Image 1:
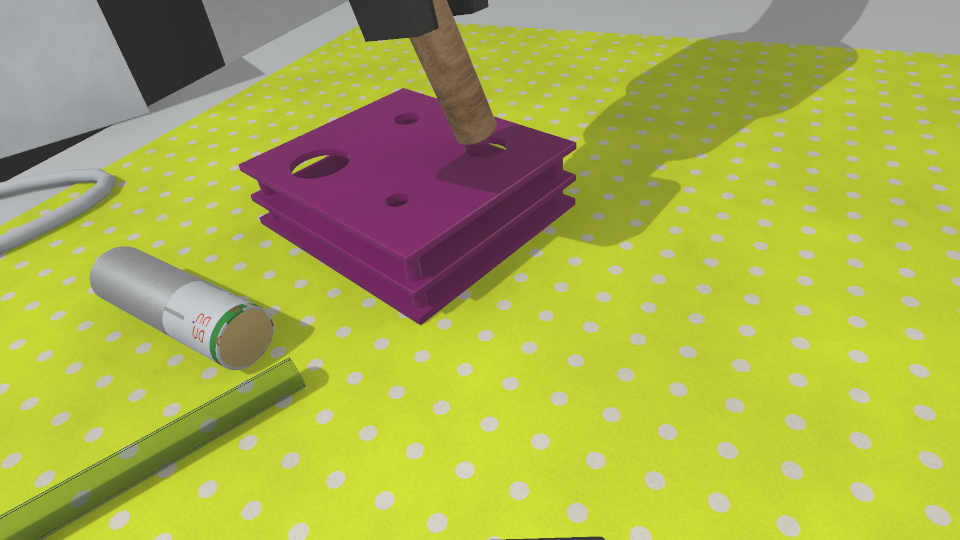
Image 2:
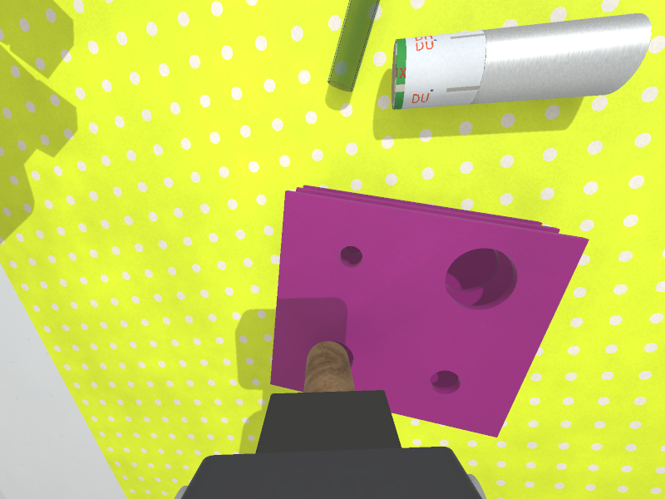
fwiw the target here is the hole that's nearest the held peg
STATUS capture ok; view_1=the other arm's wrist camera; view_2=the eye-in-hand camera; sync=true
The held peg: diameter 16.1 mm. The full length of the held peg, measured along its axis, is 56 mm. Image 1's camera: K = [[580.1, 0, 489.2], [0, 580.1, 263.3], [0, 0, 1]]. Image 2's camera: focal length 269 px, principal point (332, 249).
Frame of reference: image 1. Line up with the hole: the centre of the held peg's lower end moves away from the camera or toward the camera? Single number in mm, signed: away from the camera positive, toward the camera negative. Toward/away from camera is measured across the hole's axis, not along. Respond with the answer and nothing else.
+5.6
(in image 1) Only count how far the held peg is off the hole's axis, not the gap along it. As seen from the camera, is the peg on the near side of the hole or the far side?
near
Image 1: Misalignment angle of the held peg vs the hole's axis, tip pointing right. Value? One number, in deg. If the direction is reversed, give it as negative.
+16
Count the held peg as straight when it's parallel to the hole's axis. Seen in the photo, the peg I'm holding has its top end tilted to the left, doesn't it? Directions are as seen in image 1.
Yes
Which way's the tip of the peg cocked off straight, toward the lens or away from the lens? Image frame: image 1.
Away
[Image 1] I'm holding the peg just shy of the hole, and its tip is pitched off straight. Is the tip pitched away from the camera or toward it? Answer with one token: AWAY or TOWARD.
AWAY
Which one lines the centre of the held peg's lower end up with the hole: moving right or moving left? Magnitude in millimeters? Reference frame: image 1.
Right, 2.8 mm
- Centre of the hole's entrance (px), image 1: (485, 146)
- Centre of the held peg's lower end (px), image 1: (477, 133)
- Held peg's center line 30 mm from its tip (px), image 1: (445, 60)
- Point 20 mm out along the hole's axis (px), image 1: (481, 97)
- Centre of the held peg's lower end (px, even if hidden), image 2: (327, 359)
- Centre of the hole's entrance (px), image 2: (333, 358)
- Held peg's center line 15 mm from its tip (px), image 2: (328, 382)
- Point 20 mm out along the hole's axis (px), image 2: (325, 396)
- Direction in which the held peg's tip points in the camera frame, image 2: [-0.04, -0.10, 0.99]
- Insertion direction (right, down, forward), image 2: [0.15, -0.30, 0.94]
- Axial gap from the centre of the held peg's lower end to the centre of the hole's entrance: 8.7 mm
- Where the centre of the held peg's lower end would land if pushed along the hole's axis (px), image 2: (331, 345)
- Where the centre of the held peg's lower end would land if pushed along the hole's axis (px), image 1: (479, 154)
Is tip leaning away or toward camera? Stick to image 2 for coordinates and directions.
away
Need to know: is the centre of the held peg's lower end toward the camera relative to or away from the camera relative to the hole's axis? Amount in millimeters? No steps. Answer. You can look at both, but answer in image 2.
Toward, 5.8 mm
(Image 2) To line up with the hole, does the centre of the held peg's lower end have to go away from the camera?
Yes
